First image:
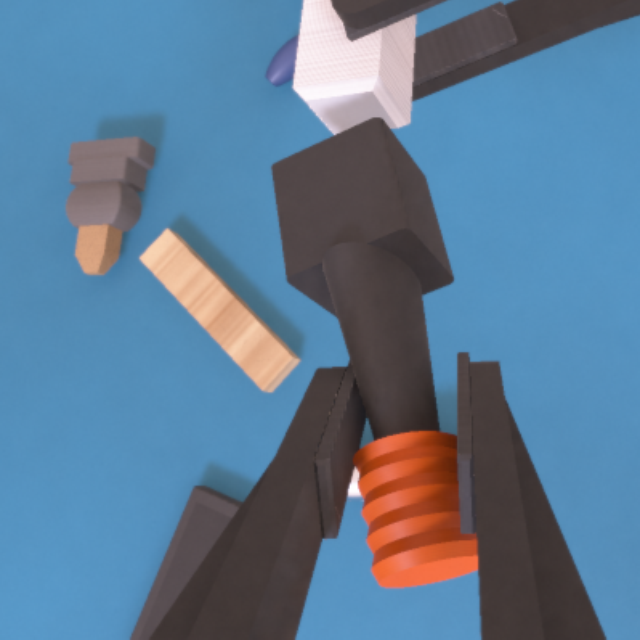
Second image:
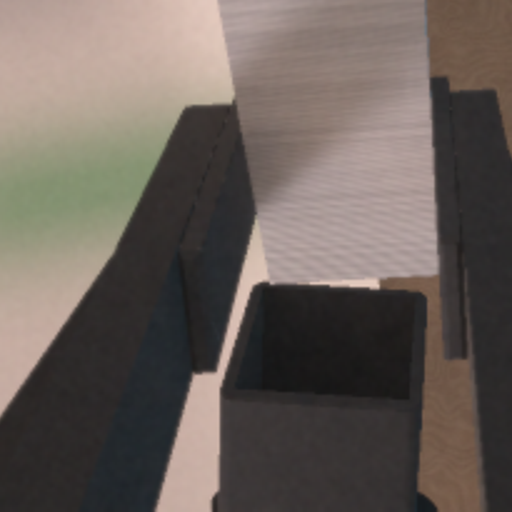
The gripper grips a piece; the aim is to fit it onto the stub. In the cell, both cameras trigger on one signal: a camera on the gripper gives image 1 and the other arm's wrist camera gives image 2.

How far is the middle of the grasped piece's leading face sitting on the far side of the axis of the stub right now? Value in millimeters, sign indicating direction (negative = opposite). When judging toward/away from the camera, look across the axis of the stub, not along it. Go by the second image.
-2.4
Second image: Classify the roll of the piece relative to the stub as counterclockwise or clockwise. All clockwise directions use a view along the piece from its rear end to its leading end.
Counterclockwise
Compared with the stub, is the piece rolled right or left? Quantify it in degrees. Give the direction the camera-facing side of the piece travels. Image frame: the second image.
3 deg left
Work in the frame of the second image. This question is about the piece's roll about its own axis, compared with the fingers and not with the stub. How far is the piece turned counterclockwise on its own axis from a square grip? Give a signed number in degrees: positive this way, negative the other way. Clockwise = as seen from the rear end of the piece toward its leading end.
19
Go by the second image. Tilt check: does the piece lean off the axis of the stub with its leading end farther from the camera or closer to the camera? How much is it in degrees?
17 deg farther
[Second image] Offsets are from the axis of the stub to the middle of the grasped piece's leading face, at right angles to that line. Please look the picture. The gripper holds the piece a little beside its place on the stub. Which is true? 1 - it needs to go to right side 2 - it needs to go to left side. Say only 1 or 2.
1
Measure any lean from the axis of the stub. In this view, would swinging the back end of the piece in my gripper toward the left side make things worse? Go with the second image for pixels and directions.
Yes
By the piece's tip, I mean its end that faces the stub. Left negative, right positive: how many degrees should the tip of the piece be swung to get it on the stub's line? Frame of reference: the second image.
-8°
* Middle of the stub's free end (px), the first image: x=353, y=114
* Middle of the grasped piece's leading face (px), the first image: x=352, y=172
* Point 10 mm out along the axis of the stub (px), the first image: x=349, y=158
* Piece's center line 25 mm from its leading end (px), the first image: x=376, y=284
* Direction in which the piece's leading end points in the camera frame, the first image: [-0.24, -0.83, 0.51]
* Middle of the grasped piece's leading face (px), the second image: x=331, y=339
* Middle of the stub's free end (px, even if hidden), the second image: x=358, y=226
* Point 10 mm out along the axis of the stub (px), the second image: x=365, y=284
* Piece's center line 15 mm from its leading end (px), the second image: x=327, y=446
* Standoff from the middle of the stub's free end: 15.7 mm
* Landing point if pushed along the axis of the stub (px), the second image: x=317, y=249
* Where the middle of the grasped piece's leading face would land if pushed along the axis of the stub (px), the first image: x=358, y=100
